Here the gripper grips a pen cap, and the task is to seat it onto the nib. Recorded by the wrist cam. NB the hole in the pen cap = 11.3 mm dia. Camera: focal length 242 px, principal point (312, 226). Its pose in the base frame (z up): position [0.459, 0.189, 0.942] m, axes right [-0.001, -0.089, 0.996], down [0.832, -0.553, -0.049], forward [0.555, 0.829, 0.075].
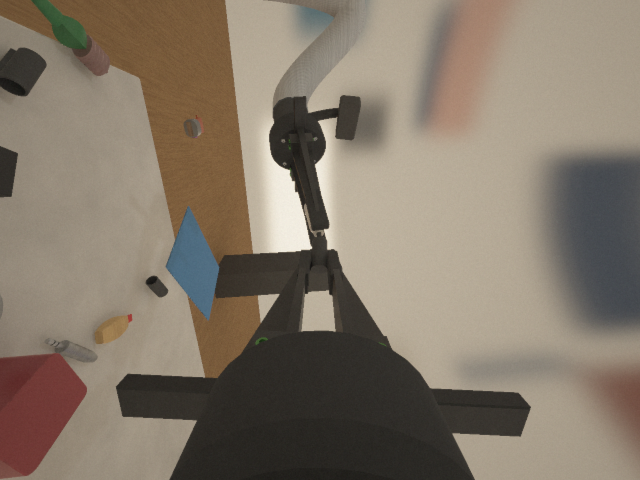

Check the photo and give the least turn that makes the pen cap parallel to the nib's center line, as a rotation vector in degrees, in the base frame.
[-13, -2, -7]
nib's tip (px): (320, 237)

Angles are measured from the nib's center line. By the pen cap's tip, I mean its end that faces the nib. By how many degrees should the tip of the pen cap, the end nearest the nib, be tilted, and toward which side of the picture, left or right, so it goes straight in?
14.1° to the left

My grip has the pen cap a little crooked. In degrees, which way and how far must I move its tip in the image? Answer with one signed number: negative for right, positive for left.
14.1°
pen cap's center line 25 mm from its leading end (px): (319, 264)

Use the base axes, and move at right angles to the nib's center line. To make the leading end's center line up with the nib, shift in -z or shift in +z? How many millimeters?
+z, 1.2 mm
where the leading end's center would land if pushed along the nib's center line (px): (318, 237)
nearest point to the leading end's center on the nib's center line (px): (321, 240)
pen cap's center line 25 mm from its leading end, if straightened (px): (326, 262)

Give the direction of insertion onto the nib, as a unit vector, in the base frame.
[-0.12, 0.99, -0.10]
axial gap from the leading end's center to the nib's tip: 4.3 mm
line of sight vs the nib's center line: 45.2 degrees

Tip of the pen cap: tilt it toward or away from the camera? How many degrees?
Away, 3.8°
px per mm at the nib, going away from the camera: 0.8
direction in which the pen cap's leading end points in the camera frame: [0.04, -0.74, 0.67]
